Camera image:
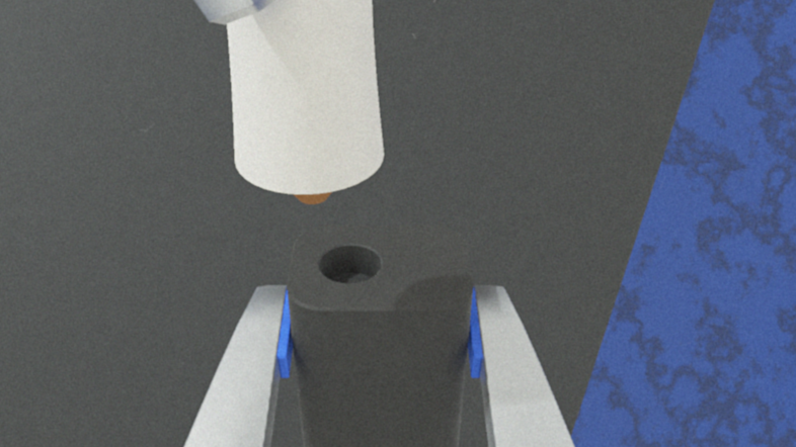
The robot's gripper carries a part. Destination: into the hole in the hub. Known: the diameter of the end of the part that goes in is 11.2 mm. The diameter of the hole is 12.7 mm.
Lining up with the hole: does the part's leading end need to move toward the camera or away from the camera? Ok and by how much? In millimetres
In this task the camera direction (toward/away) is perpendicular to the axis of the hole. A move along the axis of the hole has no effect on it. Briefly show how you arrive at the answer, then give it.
Tip at (312, 196), hole at (350, 262)
Gap along the axis ≈ 27.9 mm
Pushed straight in, it lands at (321, 323)
Its miss has a component of 58.7 px toward the camera
Scale that way ≈ 3.3 px/mm
Offset = 58.7 / 3.3 = 17.8 mm
So: away, 17.8 mm
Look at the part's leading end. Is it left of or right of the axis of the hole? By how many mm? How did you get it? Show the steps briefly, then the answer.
Tip at (312, 196), hole at (350, 262)
Gap along the axis ≈ 27.9 mm
Pushed straight in, it lands at (321, 323)
Its miss has a component of 31.2 px left
Scale that way ≈ 5.15 px/mm
Offset = 31.2 / 5.15 = 6.1 mm
So: left, 6.1 mm
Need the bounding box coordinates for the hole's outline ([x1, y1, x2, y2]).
[319, 244, 380, 282]
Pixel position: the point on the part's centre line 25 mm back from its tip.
(302, 47)
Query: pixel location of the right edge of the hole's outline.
(381, 261)
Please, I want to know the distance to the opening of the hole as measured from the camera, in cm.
15.1 cm
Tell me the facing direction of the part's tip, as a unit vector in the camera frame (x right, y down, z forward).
[0.00, 0.79, 0.61]
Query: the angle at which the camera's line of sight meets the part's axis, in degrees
57°
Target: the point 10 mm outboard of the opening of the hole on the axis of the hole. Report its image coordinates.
(348, 222)
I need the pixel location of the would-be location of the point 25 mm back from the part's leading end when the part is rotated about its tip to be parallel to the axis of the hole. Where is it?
(302, 47)
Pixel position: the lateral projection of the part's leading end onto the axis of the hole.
(345, 141)
